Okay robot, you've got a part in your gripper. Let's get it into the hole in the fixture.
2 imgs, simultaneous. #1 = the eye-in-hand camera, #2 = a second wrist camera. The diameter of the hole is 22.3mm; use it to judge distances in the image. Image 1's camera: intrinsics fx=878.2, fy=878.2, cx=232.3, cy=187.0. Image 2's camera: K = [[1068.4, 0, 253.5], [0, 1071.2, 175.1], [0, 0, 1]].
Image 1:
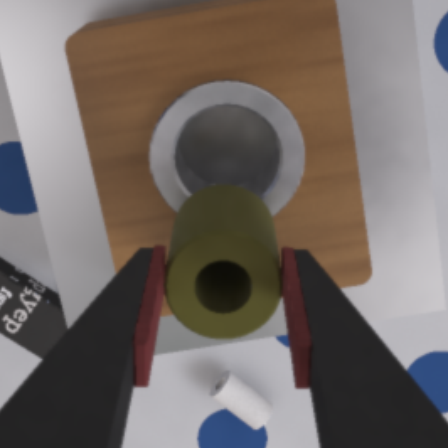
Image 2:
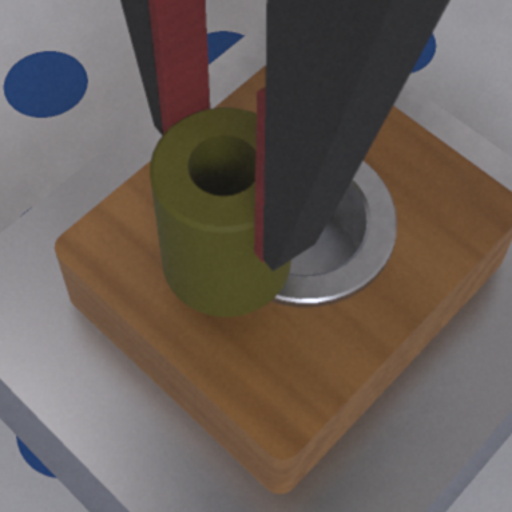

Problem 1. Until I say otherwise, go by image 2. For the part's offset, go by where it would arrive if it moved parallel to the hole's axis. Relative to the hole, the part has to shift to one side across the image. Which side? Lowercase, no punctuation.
right
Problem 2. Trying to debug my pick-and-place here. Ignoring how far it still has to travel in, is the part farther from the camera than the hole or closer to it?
Closer
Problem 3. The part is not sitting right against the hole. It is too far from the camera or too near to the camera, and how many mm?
Too near to the camera, by 9.6 mm.
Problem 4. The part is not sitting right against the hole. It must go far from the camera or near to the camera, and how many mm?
Far from the camera, by 9.6 mm.
